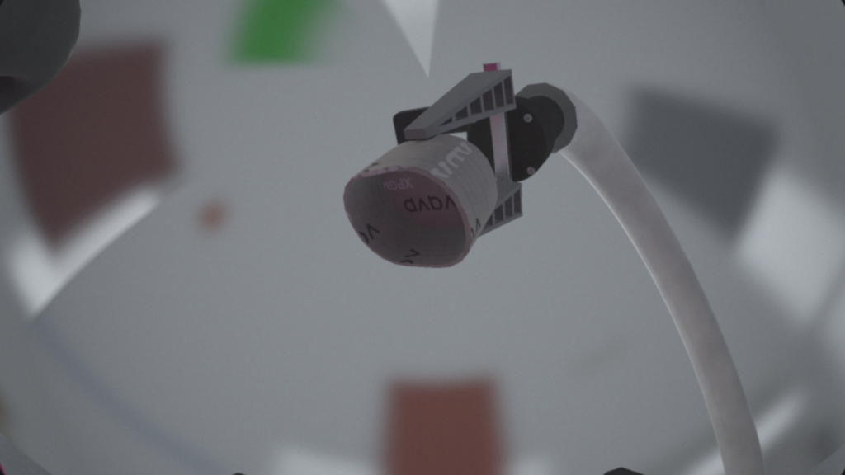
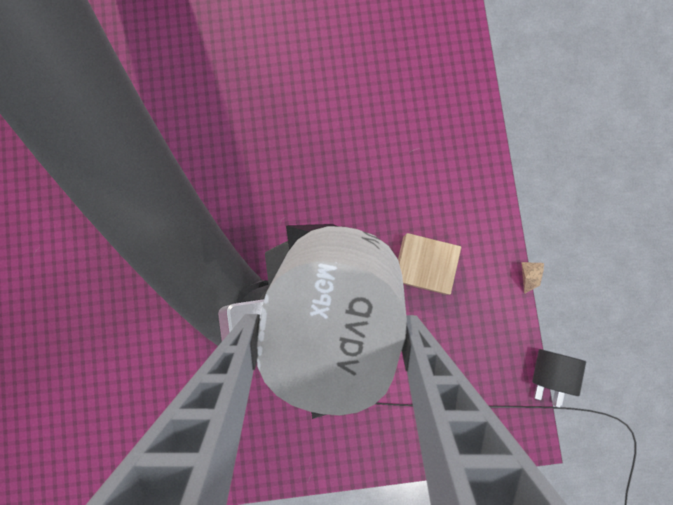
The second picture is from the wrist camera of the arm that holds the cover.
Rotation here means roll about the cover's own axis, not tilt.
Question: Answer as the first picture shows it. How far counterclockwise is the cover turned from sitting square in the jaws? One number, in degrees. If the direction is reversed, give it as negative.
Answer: +9

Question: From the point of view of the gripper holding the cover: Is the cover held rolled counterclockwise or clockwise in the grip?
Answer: Clockwise

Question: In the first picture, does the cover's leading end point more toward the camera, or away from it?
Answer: Toward
